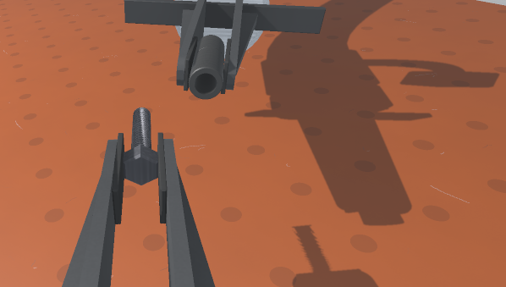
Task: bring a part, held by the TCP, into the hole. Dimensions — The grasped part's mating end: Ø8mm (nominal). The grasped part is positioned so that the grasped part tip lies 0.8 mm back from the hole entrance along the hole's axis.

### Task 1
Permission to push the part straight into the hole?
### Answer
Not yet. Swing the part's back end 10° left, pivoting on its tip. Shift the part 22.5 mm right and 21.7 mm closer to the camera. Then slide it straight in.
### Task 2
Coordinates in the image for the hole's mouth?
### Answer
(205, 84)
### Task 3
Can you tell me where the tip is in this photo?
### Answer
(141, 114)
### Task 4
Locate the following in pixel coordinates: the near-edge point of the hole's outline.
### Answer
(209, 73)
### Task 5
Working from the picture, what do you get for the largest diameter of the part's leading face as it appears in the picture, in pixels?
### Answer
17 px
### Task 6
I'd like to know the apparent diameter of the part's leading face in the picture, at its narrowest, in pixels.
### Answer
15 px
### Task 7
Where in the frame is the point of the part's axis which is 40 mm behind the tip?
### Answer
(140, 168)
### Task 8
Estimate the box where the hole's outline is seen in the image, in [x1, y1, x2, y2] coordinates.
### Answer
[194, 73, 216, 94]
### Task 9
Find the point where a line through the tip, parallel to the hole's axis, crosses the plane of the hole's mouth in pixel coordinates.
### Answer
(142, 113)
